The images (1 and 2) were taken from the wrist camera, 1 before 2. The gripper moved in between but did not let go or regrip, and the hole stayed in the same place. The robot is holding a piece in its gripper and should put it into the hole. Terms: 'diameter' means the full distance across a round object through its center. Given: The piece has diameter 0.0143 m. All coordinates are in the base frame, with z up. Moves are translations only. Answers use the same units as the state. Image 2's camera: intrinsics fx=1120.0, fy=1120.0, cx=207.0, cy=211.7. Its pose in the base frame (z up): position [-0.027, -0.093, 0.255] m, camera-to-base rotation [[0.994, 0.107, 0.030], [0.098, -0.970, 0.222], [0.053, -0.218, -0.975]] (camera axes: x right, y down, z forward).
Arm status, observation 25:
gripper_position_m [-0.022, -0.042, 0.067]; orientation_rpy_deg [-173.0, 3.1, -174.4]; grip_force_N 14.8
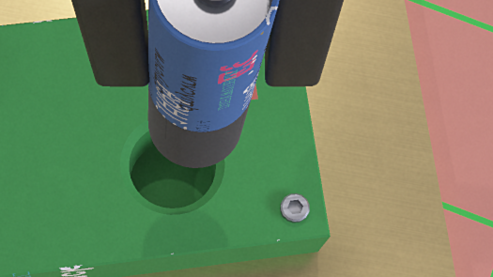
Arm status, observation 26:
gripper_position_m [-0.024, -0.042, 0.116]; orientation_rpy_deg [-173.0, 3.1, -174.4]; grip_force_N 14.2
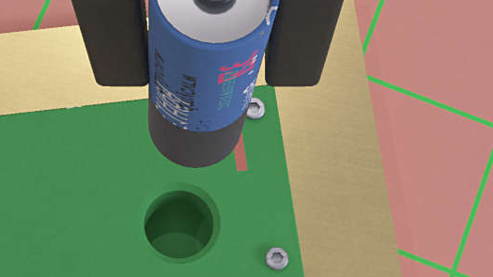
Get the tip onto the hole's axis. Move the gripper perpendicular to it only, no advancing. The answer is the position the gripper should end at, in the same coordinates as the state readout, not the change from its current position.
[-0.024, -0.042, 0.116]
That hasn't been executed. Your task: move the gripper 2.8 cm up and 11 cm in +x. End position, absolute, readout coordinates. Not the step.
[0.086, -0.042, 0.144]
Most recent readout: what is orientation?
[-173.0, 3.1, -174.4]
